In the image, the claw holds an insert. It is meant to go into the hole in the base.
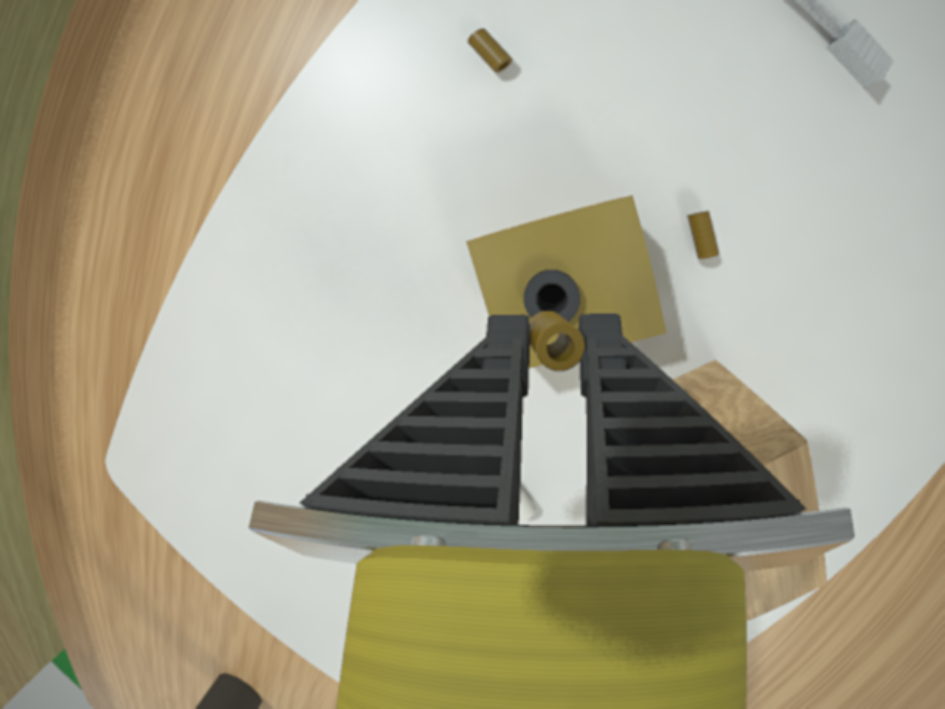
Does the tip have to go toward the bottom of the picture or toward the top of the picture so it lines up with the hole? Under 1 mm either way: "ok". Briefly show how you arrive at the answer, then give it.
Tip at (546, 332), hole at (551, 299)
Gap along the axis ≈ 45.0 mm
Pushed straight in, it lands at (548, 304)
Its miss has a component of 5.2 px toward the bottom of the picture
Scale that way ≈ 3.02 px/mm
Offset = 5.2 / 3.02 = 1.7 mm
Answer: Up
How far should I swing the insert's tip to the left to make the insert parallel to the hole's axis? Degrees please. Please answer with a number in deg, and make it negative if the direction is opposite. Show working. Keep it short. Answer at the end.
Tip at (546, 332)
10 mm back along its center line: (553, 339)
If it were straight, that would be at (546, 341)
The difference has a component of 7.3 px to the right
At about 4.63 px/mm, that's 7.3 / 4.63 = 1.6 mm
Its back end leans asin(1.6 / 10) = 9° that way, so its tip points to the left
Answer: -9
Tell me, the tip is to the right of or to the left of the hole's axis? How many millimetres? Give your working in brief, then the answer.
Tip at (546, 332), hole at (551, 299)
Gap along the axis ≈ 45.0 mm
Pushed straight in, it lands at (548, 304)
Its miss has a component of 3.4 px to the left
Scale that way ≈ 3.05 px/mm
Offset = 3.4 / 3.05 = 1.1 mm
Answer: Left, 1.1 mm
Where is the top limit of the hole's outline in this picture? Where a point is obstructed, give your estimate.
(552, 283)
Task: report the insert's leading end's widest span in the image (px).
42 px
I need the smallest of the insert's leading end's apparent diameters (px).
41 px
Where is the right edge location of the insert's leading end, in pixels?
(567, 332)
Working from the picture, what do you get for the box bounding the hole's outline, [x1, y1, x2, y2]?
[536, 283, 567, 314]
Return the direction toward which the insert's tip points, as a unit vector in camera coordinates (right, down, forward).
[0.00, -0.21, 0.98]
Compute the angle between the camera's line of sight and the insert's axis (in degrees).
13 degrees
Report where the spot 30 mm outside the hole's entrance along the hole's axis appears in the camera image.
(551, 314)
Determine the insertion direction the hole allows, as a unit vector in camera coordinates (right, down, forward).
[0.16, -0.25, 0.95]
